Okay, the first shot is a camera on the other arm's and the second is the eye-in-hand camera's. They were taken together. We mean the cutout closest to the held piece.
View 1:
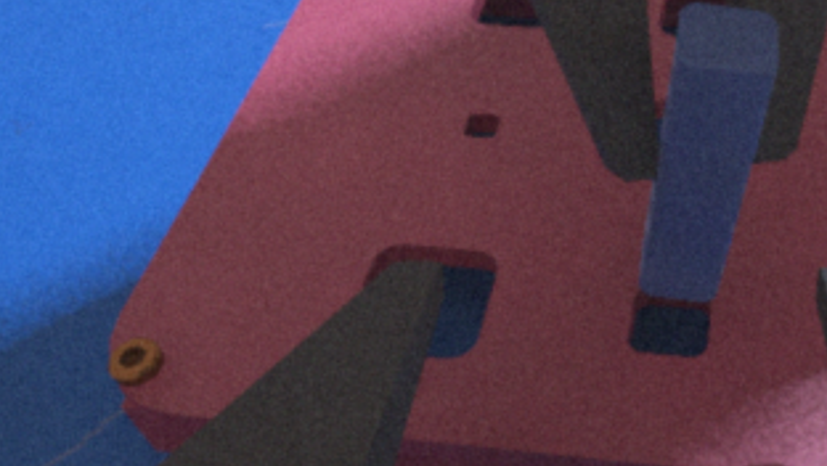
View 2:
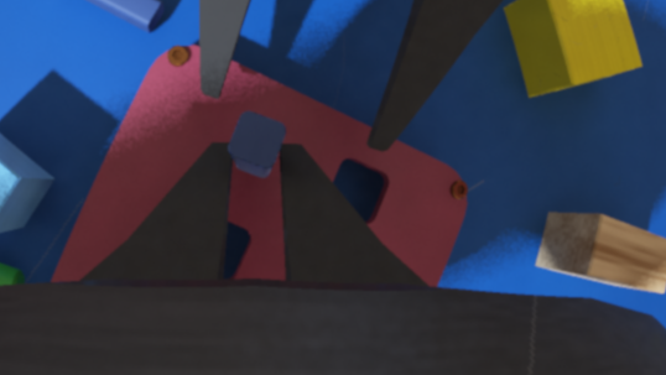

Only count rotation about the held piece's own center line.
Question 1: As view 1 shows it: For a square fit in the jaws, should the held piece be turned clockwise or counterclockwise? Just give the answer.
counterclockwise

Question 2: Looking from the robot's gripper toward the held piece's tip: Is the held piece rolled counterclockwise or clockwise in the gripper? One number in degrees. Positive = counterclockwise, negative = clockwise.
-20
